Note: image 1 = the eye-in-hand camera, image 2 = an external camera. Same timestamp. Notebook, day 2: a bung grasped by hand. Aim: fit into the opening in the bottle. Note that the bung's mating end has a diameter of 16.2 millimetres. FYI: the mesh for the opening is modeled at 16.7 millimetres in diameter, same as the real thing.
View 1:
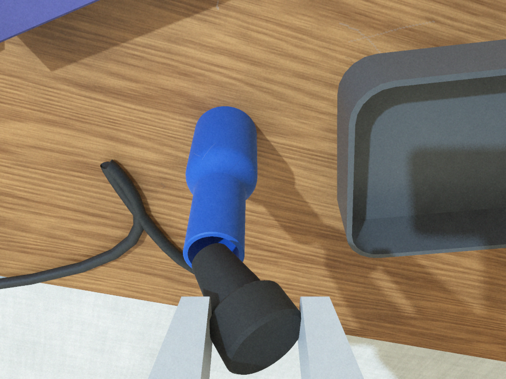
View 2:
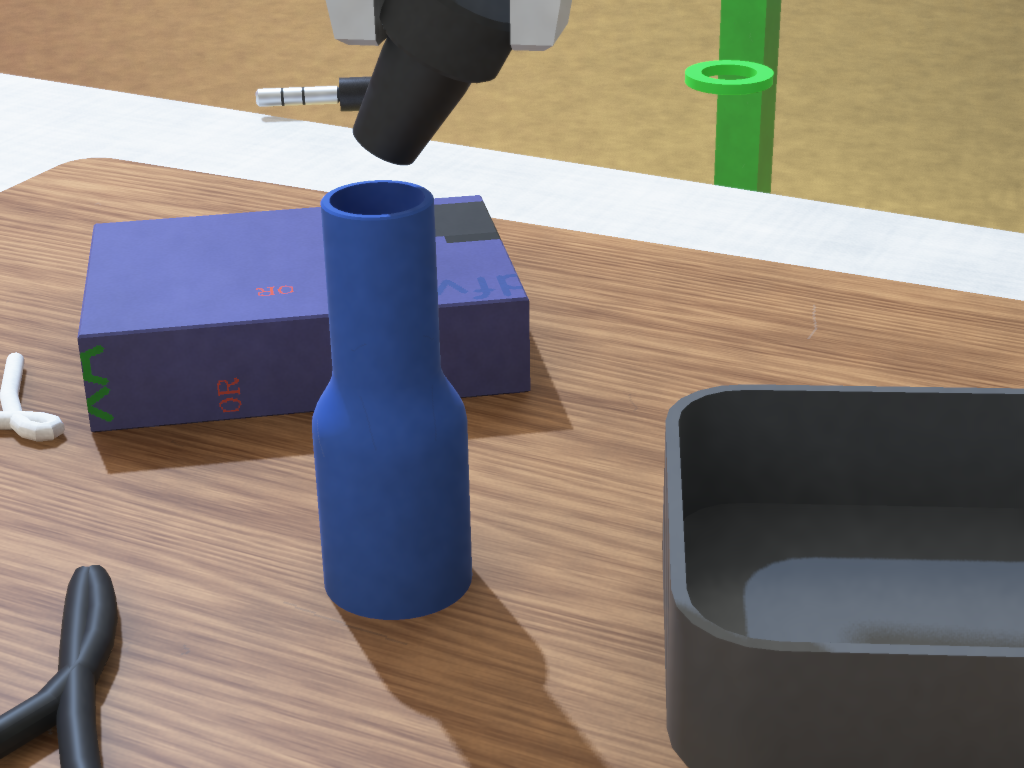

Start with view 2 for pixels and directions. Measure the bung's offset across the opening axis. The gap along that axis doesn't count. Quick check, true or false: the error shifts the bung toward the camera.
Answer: False
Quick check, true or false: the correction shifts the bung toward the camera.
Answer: True
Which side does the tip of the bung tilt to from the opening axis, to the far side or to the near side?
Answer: far side
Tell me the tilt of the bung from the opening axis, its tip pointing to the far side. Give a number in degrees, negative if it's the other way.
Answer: 11
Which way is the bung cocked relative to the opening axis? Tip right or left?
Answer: left
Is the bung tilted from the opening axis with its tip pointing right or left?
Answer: left
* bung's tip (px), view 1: (210, 259)
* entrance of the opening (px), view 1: (213, 255)
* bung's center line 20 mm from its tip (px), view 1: (243, 308)
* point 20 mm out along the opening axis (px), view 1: (208, 306)
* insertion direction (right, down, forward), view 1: [0.00, -0.60, 0.80]
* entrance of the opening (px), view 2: (377, 198)
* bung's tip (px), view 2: (383, 143)
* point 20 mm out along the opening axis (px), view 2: (370, 86)
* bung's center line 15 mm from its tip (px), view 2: (421, 74)
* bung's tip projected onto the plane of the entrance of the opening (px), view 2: (386, 186)
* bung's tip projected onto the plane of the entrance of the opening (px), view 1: (212, 241)
